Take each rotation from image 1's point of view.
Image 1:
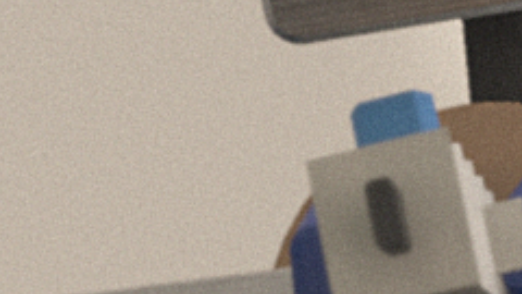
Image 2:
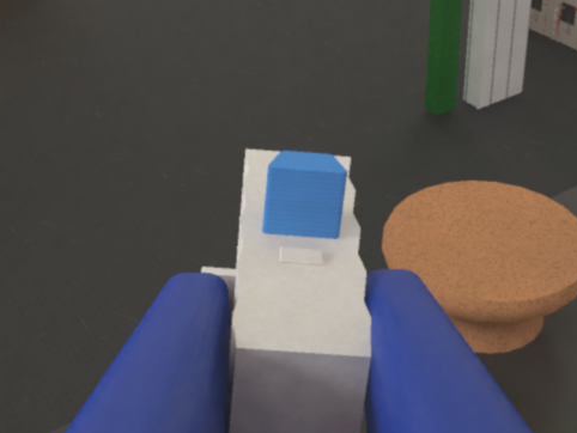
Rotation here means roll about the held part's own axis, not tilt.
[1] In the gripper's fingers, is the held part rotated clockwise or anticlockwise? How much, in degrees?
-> 6° anticlockwise
